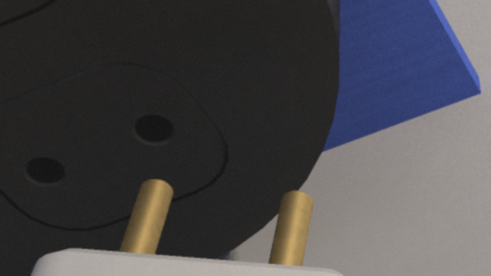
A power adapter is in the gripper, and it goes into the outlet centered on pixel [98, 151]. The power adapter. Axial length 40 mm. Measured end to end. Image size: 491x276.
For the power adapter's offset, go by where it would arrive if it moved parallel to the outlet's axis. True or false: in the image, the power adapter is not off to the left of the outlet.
True

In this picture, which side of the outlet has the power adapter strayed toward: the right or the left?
It has strayed toward the right.

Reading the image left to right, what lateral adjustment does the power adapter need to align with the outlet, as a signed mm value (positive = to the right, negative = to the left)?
-18.7 mm

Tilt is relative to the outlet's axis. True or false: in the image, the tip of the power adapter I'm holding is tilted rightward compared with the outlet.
True

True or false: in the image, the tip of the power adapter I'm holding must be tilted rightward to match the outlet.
False

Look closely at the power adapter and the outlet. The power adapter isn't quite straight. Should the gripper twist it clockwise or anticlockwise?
anticlockwise

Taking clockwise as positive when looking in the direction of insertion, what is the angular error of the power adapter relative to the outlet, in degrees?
28°

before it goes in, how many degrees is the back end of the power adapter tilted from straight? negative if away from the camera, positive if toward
-5°

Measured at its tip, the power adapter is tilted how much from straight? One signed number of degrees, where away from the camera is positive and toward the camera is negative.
-5°

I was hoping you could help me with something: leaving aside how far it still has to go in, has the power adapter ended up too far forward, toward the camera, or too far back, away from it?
forward

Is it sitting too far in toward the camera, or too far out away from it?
Too far in toward the camera

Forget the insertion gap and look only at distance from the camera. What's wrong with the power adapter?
Too close to the camera.
